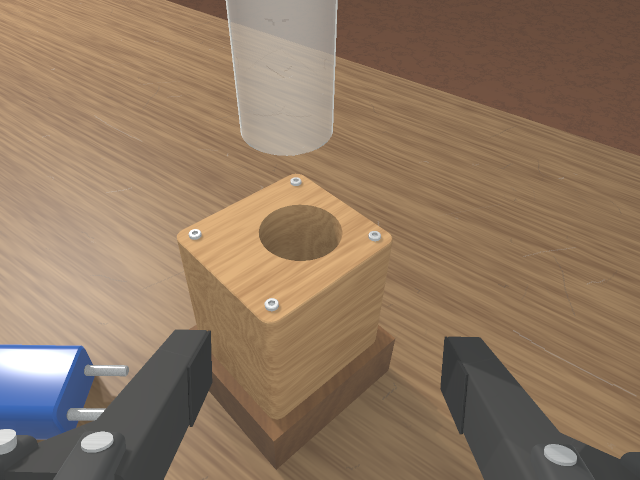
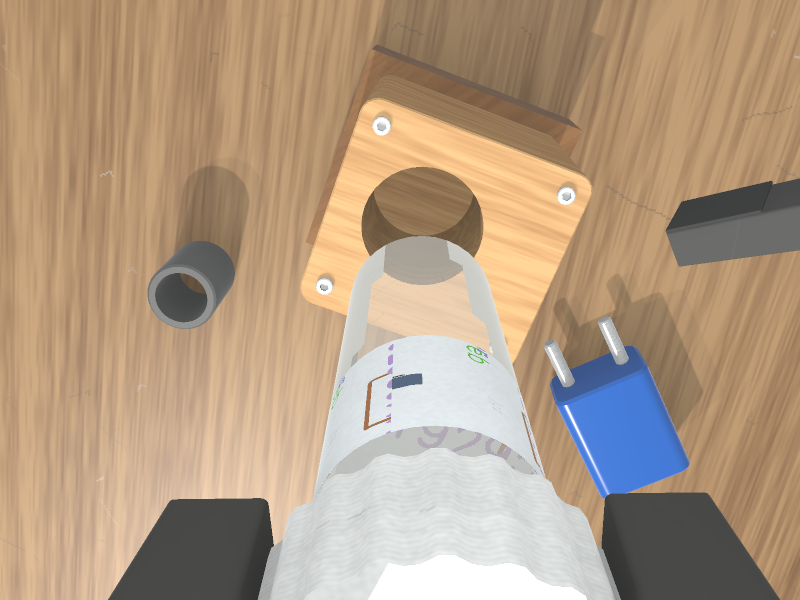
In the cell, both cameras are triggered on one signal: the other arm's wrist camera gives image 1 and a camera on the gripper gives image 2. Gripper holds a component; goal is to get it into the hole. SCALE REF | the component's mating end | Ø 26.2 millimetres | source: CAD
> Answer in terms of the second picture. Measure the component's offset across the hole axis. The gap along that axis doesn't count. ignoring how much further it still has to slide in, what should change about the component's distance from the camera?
make it closer

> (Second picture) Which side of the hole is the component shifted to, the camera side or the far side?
The far side, 4 mm.

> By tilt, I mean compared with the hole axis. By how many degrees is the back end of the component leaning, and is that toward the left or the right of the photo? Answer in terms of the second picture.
2°, toward the right.

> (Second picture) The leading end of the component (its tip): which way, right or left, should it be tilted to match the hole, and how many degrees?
Right, 2°

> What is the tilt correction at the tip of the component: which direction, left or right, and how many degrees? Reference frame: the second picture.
Right, 2°
